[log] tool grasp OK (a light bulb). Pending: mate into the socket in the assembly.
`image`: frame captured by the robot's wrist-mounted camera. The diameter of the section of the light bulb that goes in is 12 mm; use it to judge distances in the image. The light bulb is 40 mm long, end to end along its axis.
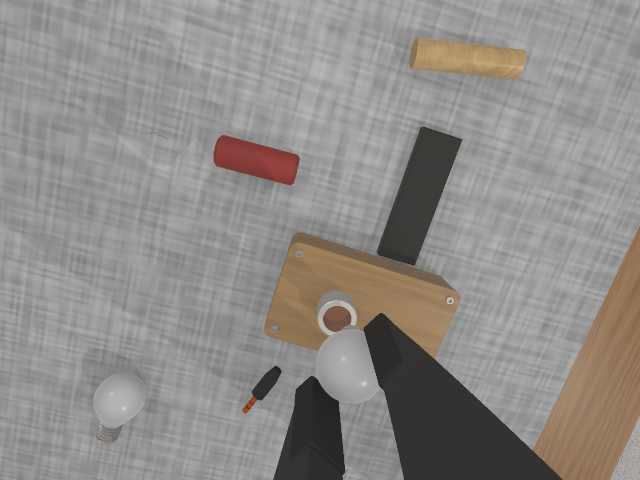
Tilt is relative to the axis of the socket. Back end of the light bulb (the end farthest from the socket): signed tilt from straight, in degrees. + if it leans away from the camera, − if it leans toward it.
-7°
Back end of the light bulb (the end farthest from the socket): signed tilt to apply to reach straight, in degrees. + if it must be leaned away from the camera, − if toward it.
7°
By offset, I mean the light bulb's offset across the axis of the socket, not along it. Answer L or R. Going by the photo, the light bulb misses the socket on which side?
R
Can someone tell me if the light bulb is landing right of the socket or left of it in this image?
It's landing right of it.
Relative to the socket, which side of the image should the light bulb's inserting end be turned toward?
Left
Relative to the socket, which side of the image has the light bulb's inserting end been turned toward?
Right
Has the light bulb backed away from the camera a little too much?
Yes
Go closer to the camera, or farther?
Closer.
